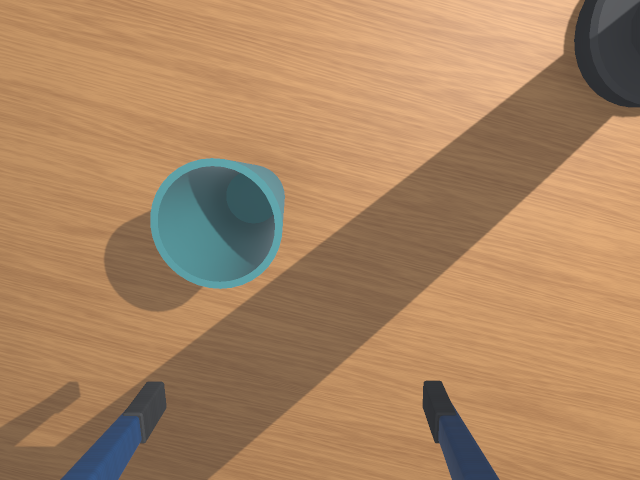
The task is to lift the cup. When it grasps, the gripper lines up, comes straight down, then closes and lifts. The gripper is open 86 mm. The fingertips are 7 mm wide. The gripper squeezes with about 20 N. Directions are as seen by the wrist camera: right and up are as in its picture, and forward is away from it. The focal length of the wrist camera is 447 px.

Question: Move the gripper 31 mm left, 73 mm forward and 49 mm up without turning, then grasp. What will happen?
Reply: It's held firmly, and lifts cleanly.
